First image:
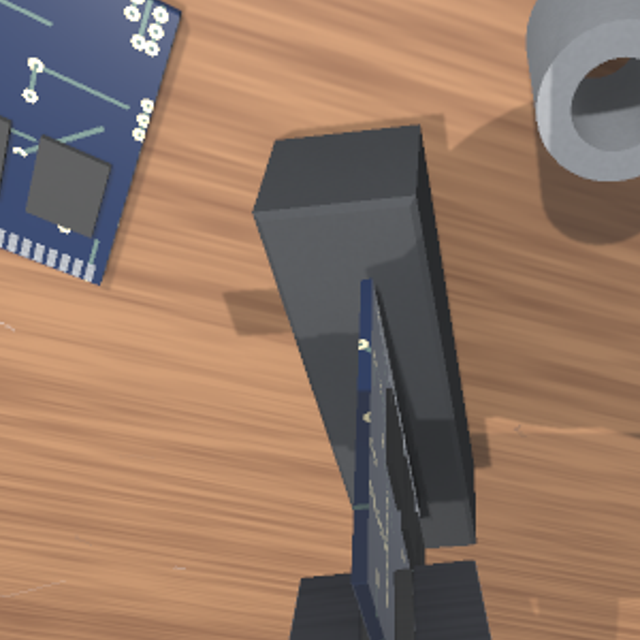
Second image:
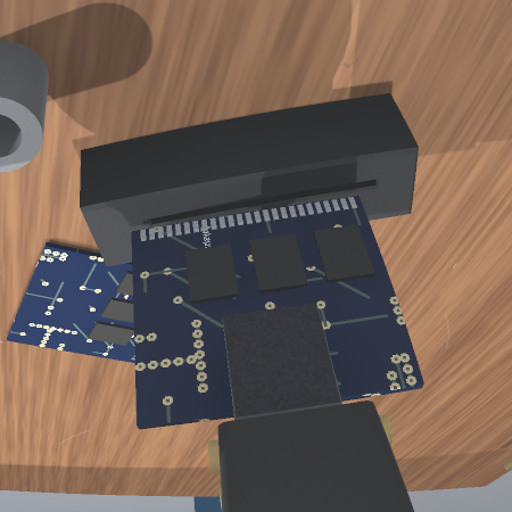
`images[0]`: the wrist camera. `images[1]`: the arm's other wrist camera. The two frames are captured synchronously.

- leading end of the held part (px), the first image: [394, 413]
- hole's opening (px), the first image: [401, 423]
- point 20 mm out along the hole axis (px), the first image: [395, 518]
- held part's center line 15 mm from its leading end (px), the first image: [395, 483]
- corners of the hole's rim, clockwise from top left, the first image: [364, 297], [378, 296], [430, 518], [419, 519]
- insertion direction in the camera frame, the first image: [-0.01, -0.72, 0.70]
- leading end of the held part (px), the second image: [246, 214]
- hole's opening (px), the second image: [264, 202]
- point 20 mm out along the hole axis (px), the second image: [280, 270]
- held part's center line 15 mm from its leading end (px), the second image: [256, 262]
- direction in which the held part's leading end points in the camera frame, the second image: [0.00, -0.80, 0.60]
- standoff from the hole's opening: 2.4 mm
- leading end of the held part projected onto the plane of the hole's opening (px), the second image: [244, 206]
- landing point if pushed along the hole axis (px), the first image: [395, 402]

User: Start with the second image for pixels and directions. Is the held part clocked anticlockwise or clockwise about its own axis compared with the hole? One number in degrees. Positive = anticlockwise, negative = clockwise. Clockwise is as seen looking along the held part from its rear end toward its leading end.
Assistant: -2

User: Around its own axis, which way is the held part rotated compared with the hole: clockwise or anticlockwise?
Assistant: clockwise

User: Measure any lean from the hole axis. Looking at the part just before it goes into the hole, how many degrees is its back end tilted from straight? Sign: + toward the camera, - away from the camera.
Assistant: +3°

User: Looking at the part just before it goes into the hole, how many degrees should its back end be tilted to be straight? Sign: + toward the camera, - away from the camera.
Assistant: -3°
